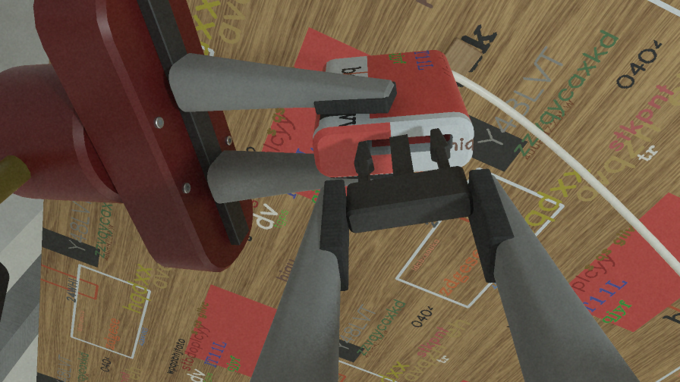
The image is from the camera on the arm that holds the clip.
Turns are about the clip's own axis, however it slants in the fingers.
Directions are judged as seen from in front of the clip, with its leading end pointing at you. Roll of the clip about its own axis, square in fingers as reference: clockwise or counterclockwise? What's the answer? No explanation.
Clockwise
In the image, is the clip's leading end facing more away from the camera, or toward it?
Away
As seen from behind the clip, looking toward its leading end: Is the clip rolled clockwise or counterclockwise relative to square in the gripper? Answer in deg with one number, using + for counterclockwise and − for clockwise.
+6
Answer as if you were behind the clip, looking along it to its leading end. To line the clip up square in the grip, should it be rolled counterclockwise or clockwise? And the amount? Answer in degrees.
6 deg clockwise
